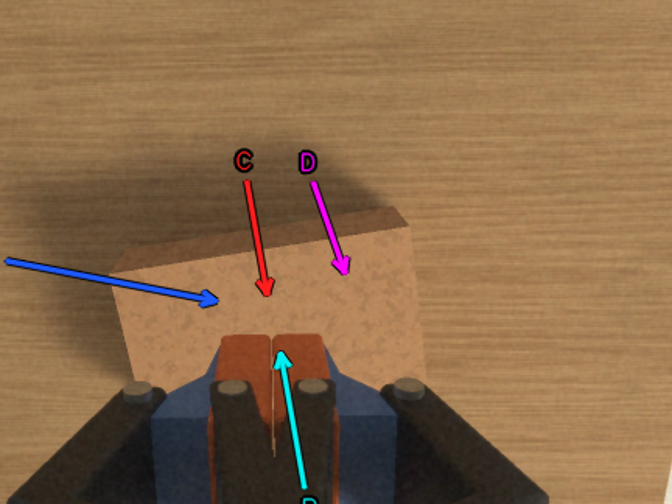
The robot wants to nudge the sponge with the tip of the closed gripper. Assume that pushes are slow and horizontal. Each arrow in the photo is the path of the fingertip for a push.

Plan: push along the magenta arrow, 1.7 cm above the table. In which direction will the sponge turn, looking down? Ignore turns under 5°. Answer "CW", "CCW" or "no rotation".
CW
